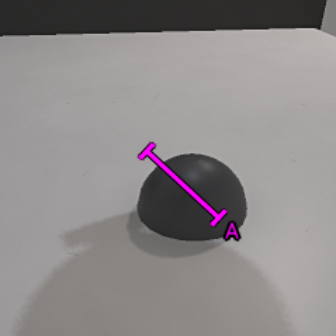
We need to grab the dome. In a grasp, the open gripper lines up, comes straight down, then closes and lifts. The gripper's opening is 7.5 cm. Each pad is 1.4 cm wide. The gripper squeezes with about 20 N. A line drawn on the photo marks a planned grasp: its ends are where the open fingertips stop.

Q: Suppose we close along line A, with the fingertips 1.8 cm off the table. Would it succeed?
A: No
